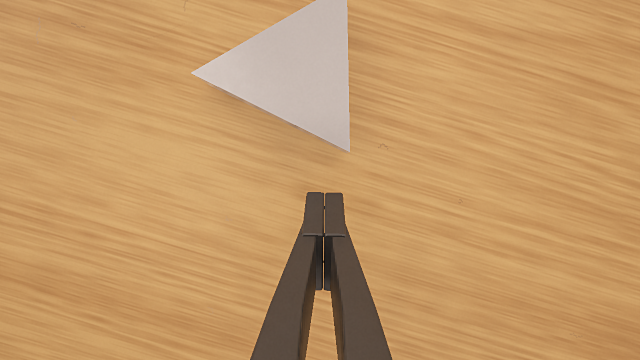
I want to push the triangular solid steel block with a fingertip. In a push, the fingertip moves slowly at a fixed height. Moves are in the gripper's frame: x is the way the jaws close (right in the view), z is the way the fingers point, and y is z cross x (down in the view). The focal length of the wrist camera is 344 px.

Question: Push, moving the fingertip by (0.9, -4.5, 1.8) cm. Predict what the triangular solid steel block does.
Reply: It slides, and turns counterclockwise by about 35° (seen from above).
